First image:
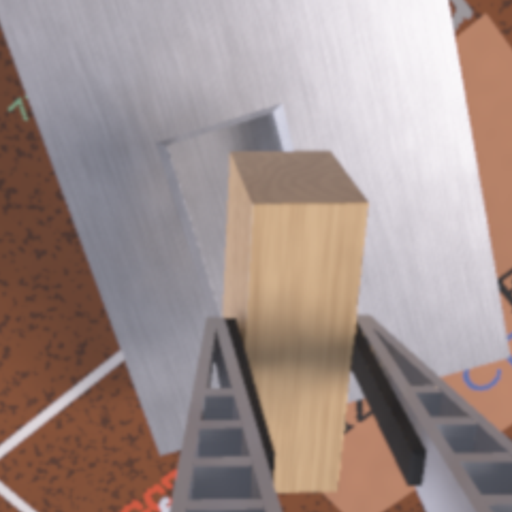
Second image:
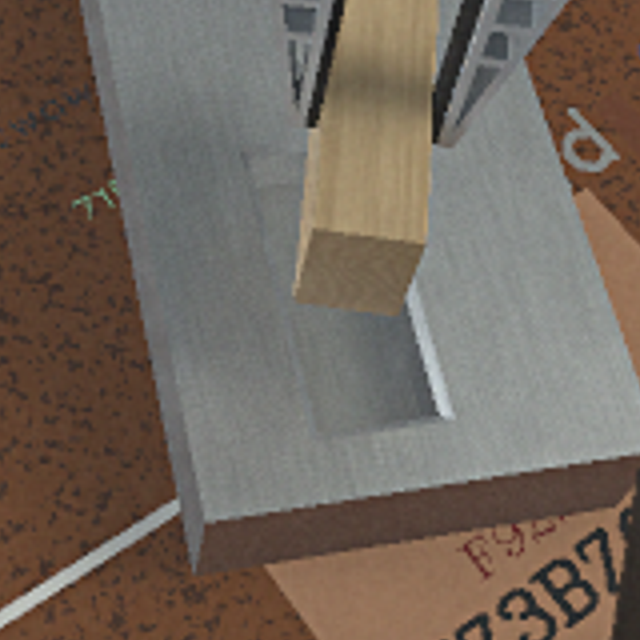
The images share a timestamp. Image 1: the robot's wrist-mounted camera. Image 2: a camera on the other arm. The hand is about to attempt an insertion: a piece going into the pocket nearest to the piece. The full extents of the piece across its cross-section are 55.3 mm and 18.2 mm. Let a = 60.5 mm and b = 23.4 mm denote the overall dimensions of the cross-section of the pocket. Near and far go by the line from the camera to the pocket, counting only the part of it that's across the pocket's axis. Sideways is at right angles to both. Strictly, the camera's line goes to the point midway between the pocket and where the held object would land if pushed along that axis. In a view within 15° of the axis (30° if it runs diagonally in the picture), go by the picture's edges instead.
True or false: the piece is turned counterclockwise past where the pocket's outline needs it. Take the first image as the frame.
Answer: False
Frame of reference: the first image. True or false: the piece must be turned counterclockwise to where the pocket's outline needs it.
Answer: True
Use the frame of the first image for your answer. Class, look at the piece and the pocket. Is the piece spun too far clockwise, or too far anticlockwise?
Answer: clockwise
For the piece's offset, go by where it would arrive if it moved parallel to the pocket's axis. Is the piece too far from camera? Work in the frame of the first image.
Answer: No
